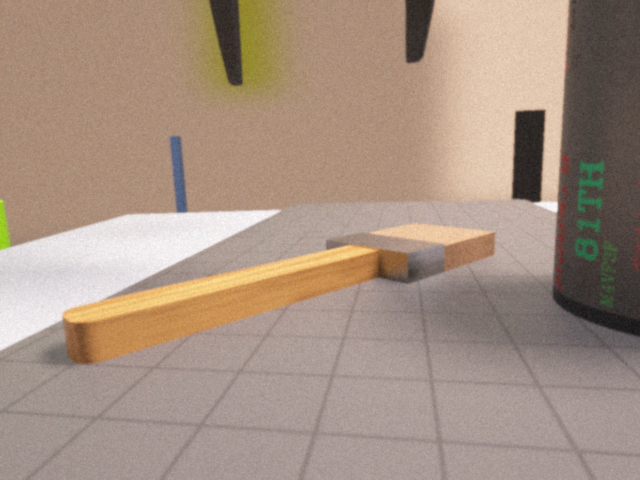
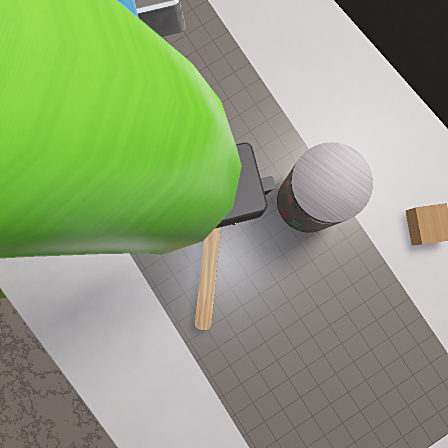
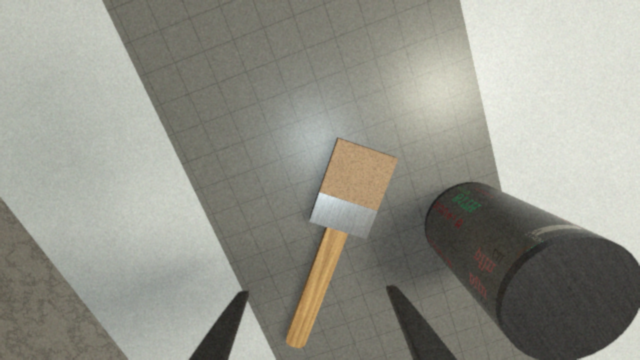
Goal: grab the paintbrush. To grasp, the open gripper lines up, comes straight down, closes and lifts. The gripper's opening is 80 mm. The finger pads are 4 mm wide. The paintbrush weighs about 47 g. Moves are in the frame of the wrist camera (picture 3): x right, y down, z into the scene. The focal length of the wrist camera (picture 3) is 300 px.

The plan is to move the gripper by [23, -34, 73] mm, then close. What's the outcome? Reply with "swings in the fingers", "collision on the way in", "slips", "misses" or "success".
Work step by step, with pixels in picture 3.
Open fingertips: [297, 218] and [394, 214]
Their height above the table: 9 mm
Way in: clear.
The fingers overlap it by 4 mm from their tips.
Width at the pads: 54 mm
Once gripped, the pads press on it about 20° from head-on.
Weight: about 47 g
Center of mass: [336, 230], 14 mm horizontally from the middle of where it's gripped
The pads can hold that.
Answer: success

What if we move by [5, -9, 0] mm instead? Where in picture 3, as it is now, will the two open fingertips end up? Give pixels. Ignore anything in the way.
[258, 277] and [395, 272]

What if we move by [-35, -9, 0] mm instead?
[189, 276] and [327, 272]
